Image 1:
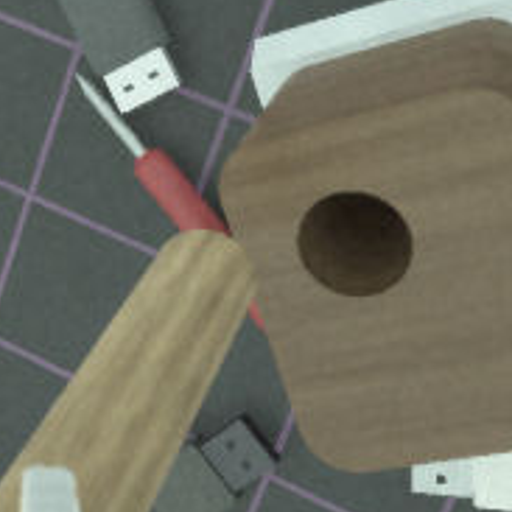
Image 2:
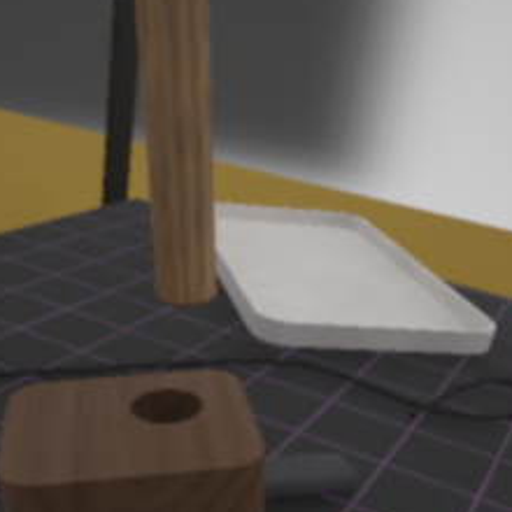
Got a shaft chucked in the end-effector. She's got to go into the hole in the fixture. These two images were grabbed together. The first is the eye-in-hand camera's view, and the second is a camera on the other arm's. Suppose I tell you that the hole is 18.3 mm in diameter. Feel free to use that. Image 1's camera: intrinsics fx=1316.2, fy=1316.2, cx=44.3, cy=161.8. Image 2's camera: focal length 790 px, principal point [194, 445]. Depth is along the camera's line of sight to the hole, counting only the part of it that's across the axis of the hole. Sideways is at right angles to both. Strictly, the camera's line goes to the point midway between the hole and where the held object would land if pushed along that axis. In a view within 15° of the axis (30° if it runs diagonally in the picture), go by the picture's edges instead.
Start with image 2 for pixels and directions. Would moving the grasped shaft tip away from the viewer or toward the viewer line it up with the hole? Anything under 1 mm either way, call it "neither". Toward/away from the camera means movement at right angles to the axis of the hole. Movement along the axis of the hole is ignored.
toward
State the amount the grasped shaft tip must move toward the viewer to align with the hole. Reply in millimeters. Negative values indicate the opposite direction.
17.7
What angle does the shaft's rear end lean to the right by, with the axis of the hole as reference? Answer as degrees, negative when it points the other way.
-1
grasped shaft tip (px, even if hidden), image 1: [208, 271]
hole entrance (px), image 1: [354, 244]
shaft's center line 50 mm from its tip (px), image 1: [107, 443]
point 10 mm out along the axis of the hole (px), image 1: [345, 268]
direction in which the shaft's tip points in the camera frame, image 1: [0.34, -0.33, 0.88]
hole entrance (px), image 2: [166, 405]
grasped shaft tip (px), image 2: [187, 299]
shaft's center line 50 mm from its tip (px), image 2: [175, 87]
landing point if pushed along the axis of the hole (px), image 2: [190, 373]
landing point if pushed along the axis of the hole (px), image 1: [238, 222]
